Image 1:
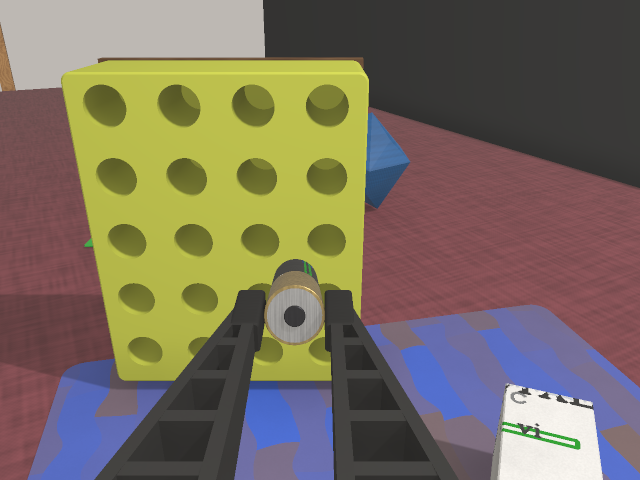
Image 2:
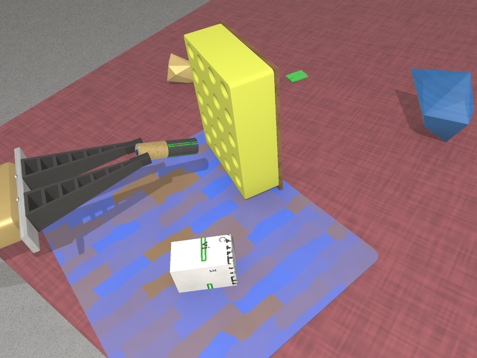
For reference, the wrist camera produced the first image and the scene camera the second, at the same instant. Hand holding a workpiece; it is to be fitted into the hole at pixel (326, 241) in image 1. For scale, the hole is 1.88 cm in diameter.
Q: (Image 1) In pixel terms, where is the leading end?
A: [295, 280]
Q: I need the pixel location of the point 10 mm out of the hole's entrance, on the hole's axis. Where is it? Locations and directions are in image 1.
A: [326, 250]
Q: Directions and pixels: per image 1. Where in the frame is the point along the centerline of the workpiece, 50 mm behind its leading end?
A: [294, 305]
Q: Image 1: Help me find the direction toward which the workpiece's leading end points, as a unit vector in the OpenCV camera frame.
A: [-0.04, -0.09, 1.00]
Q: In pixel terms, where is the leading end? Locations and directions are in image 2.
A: [195, 145]
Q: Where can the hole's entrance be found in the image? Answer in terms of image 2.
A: [231, 140]
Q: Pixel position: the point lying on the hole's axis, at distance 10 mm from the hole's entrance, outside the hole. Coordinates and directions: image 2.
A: [223, 143]
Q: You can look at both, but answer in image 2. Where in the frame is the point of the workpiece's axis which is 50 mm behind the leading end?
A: [151, 150]
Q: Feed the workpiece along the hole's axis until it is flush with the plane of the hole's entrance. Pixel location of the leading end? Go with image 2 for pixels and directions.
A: [226, 133]
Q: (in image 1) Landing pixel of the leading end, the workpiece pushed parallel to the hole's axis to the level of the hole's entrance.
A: [298, 242]
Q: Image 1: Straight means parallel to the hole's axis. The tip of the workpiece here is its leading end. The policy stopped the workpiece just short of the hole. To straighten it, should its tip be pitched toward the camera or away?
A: Its tip should be pitched toward the camera.
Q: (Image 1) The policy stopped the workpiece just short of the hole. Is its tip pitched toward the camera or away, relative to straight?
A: Its tip is pitched away from the camera.
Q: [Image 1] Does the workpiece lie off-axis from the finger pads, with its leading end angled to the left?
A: Yes
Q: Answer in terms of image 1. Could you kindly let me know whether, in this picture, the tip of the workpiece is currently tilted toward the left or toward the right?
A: The tip is tilted toward the left.
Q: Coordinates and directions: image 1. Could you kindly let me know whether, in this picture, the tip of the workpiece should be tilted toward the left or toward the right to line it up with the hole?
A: The tip should be tilted toward the right.
